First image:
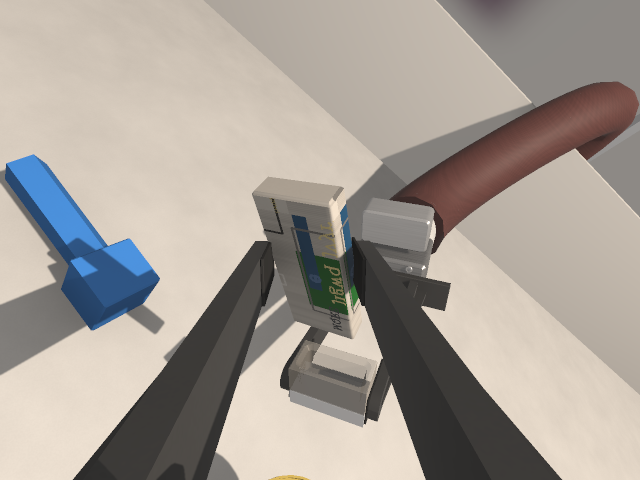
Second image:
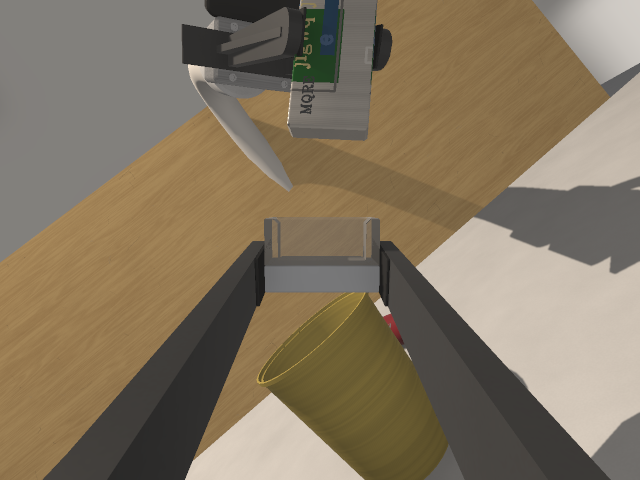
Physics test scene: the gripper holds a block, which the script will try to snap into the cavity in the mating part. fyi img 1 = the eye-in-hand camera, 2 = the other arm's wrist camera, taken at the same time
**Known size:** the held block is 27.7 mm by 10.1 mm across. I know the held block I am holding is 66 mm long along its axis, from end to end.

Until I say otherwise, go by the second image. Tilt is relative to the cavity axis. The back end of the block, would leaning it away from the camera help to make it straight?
No
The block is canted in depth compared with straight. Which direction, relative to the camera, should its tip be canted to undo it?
Away from the camera
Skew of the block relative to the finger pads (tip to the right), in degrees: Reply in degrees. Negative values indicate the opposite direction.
-9.8
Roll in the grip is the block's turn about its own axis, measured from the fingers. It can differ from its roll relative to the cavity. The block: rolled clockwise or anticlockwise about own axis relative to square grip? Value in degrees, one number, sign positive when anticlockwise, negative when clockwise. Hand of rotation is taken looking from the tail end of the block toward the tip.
-27.3
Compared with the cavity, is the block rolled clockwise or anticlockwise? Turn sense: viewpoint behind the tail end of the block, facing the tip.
Clockwise
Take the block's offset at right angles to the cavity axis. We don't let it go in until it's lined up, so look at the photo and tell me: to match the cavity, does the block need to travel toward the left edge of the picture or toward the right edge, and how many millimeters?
Toward the left edge, 2 mm
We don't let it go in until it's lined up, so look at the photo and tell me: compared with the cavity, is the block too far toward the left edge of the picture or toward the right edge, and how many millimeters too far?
Toward the right edge, 2 mm
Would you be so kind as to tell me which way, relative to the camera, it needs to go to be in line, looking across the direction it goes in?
Toward the camera
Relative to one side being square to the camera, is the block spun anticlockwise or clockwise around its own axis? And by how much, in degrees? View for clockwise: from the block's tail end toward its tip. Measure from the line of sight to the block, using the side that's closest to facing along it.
Clockwise, 6.0 deg
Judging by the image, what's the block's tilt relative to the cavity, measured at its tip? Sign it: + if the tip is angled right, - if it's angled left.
-4.8°
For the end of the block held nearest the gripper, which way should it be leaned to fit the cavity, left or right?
left
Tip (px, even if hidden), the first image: (327, 321)
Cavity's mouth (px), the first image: (333, 364)
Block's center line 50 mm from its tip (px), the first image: (306, 230)
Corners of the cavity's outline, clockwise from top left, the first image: (309, 346), (367, 364), (360, 384), (298, 364)
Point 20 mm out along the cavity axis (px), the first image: (334, 332)
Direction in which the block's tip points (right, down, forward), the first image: [0.16, 0.74, 0.65]
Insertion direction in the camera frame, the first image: [-0.01, 0.87, 0.50]
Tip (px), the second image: (327, 134)
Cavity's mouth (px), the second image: (321, 217)
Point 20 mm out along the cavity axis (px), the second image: (321, 158)
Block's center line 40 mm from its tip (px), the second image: (336, 31)
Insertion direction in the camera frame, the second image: [0.00, 1.00, 0.08]
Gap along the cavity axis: 29 mm
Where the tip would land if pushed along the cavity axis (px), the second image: (327, 217)
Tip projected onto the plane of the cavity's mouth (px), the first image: (326, 369)
